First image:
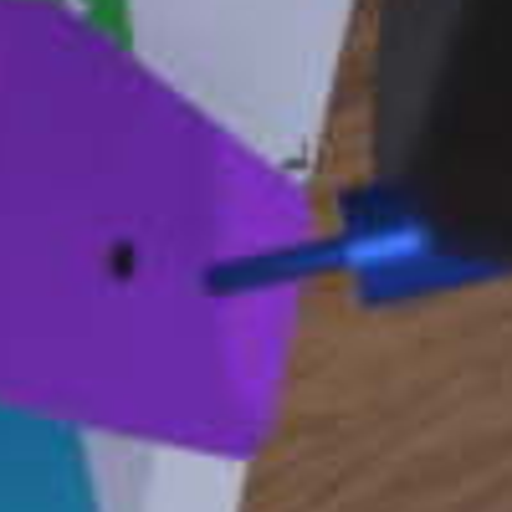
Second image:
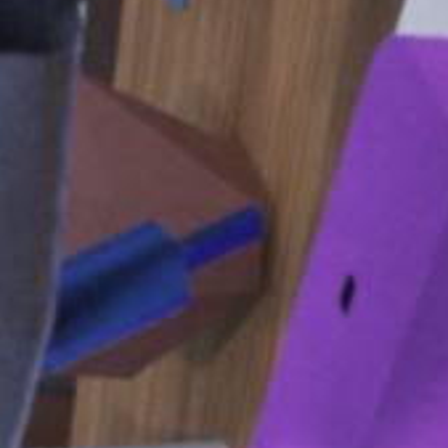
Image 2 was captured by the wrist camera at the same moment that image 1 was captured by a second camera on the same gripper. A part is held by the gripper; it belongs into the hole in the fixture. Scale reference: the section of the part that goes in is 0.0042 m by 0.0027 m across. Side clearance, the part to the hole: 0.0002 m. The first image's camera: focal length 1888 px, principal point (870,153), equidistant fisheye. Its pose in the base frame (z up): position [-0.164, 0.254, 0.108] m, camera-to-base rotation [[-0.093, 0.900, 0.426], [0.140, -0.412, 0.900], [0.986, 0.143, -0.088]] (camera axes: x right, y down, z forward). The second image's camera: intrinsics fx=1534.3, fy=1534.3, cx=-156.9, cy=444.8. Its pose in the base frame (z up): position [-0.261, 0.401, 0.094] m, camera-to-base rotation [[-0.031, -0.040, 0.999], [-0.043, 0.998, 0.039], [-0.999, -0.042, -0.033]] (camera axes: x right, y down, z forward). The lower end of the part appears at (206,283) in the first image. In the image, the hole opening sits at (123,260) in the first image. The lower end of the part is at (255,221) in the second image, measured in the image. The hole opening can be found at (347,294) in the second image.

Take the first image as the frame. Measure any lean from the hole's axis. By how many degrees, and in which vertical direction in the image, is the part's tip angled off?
23° down

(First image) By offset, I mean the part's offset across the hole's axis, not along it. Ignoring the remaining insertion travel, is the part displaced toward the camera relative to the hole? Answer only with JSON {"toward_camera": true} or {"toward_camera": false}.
{"toward_camera": true}

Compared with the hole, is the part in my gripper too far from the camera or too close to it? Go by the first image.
It's too close to the camera.

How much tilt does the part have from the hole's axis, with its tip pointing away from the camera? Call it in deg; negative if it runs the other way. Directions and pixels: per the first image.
-18

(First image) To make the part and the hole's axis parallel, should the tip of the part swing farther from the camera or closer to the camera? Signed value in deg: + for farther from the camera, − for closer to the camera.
18
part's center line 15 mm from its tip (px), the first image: (374,244)
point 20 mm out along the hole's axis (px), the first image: (319,297)
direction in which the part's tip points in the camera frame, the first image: [-0.94, 0.22, -0.26]
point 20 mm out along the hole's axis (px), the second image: (182,286)
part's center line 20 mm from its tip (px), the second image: (109,290)
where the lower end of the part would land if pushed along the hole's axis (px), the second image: (363,226)
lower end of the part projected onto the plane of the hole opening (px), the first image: (78,259)
